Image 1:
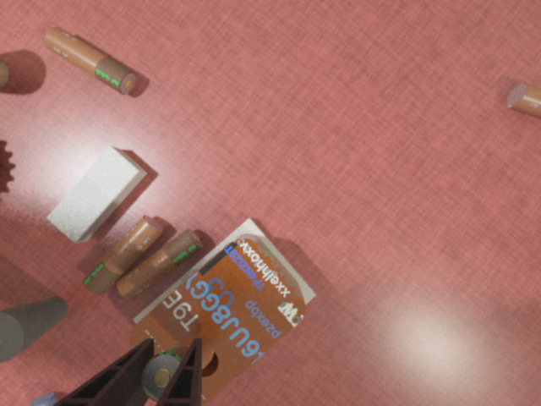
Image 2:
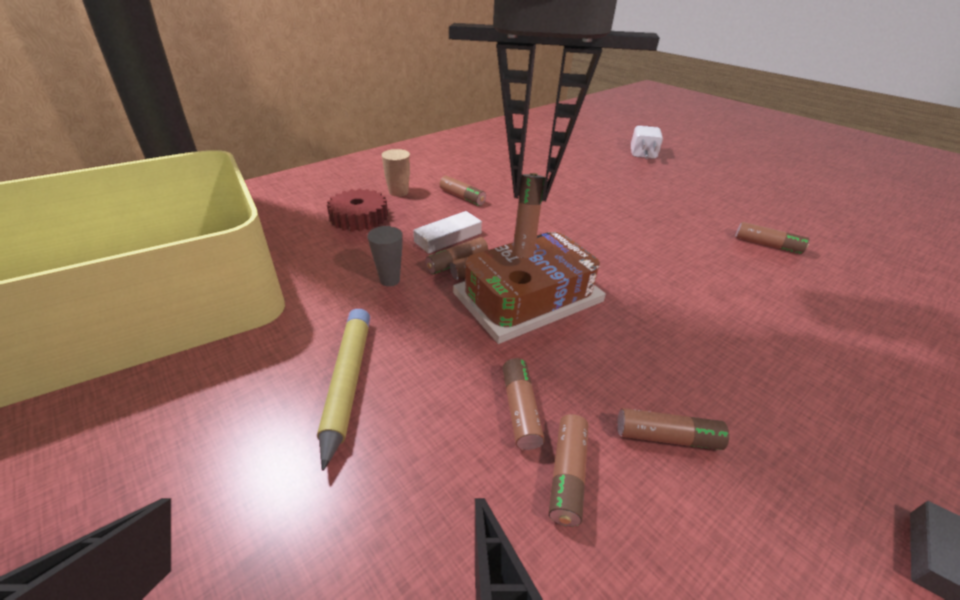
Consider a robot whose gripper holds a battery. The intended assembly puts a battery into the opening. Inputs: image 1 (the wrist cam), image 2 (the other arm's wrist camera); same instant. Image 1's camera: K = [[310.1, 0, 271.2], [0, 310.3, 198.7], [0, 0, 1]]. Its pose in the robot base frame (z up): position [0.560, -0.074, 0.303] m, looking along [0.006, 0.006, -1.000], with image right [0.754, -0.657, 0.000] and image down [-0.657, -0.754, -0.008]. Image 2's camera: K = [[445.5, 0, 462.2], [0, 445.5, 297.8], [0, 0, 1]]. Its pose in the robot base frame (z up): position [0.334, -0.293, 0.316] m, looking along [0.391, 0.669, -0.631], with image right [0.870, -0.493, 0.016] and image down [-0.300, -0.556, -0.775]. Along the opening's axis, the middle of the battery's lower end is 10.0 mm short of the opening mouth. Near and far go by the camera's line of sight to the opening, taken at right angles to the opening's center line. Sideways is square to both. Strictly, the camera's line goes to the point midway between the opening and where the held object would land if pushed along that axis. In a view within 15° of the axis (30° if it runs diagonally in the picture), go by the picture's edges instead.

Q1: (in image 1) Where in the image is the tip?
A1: [198, 350]
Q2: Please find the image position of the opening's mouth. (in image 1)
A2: [204, 362]
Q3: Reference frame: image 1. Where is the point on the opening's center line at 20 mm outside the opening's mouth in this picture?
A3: [194, 386]
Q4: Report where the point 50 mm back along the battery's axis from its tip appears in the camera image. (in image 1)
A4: [163, 377]
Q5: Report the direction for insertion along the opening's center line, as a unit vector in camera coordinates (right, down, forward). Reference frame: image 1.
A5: [0.00, 0.01, 1.00]
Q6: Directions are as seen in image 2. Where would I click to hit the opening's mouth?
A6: [520, 277]
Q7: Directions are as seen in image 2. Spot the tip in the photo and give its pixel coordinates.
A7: [522, 255]
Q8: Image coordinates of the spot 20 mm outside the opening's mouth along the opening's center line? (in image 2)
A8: [523, 250]
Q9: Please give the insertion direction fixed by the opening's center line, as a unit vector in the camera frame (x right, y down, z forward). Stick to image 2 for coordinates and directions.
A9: [-0.02, 0.78, 0.63]
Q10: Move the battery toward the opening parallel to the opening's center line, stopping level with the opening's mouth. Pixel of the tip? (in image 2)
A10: [521, 267]
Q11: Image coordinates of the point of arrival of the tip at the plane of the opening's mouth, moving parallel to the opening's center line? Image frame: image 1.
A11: [203, 341]
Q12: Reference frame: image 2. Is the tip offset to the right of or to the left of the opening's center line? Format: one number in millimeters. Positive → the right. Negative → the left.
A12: 0
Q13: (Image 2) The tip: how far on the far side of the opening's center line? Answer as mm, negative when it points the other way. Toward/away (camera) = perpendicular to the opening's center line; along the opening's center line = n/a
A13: 11
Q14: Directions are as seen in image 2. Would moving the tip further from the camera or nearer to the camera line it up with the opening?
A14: Nearer
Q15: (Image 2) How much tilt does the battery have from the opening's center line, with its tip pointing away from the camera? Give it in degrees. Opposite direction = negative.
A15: -17
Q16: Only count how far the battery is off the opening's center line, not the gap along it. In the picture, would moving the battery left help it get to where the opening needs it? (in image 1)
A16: No
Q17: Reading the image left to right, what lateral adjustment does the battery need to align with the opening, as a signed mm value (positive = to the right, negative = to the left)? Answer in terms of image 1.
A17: +5 mm
